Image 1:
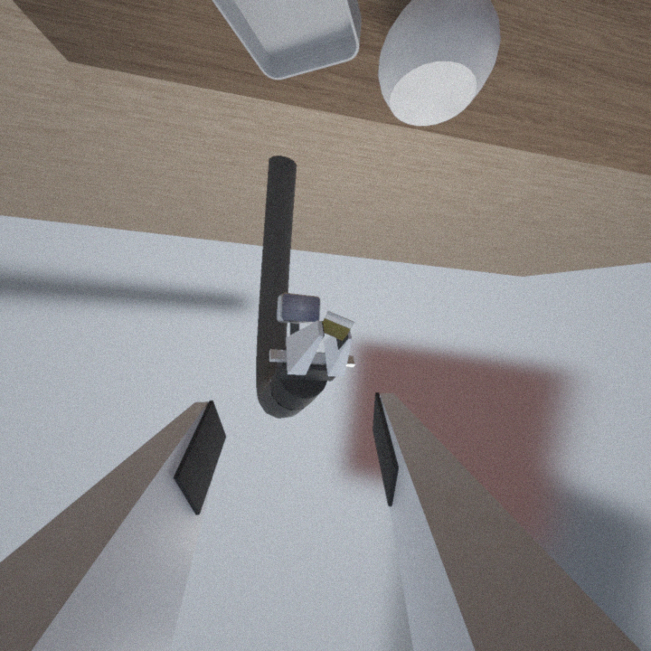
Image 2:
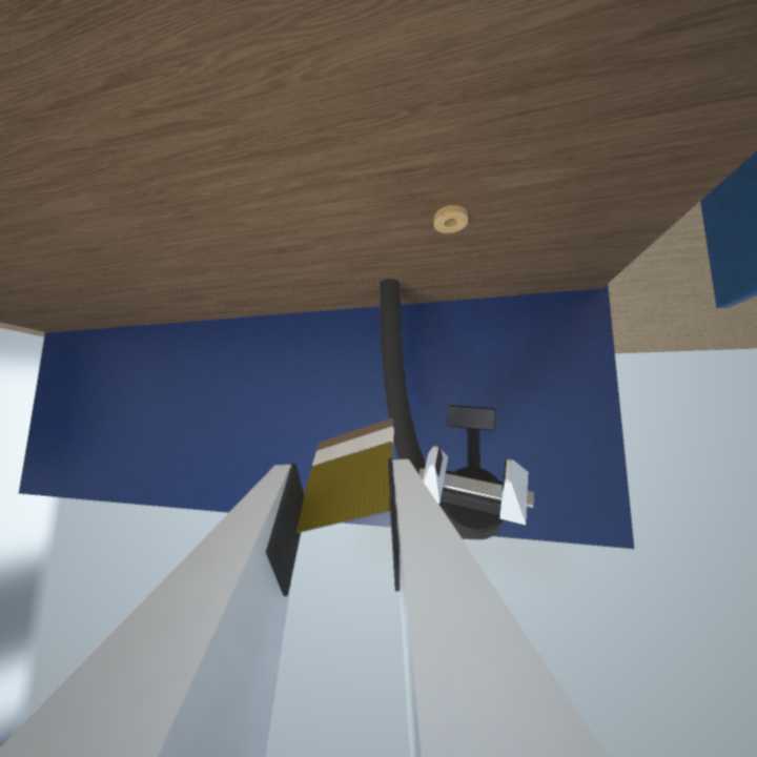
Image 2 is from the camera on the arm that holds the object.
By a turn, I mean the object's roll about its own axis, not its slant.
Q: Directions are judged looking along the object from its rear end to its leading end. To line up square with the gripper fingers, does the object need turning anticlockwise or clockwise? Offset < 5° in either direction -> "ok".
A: clockwise
